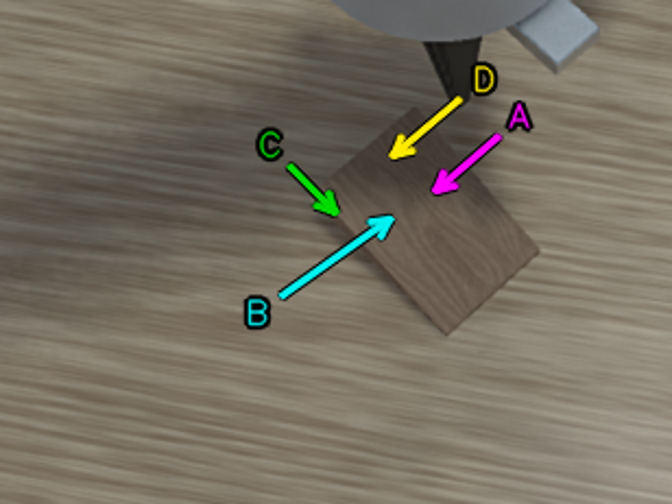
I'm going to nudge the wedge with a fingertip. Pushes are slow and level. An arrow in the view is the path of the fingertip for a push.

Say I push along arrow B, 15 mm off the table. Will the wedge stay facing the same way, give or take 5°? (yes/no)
yes
